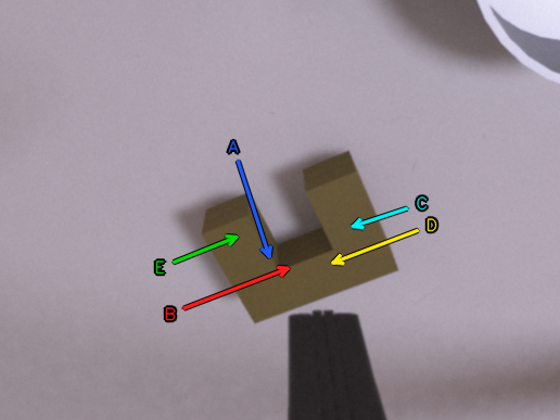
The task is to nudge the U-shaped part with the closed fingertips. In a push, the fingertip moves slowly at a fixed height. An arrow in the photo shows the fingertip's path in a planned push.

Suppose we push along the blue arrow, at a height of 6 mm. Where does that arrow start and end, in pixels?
From [238, 161] to [269, 256]

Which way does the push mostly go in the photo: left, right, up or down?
down

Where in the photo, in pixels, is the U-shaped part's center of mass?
[303, 244]

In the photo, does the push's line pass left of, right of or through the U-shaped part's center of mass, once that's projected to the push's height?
Left of it

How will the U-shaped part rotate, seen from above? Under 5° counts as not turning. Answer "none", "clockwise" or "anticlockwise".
anticlockwise
